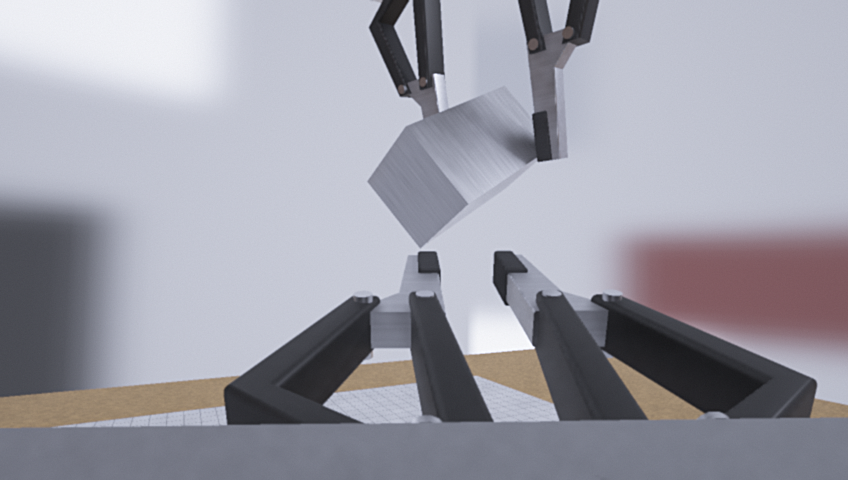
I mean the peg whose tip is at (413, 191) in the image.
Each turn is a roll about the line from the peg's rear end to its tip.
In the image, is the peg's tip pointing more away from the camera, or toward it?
Toward
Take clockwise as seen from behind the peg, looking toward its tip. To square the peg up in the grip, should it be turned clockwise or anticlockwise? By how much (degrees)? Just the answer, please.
30 degrees anticlockwise
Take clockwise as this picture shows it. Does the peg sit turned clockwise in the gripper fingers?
No
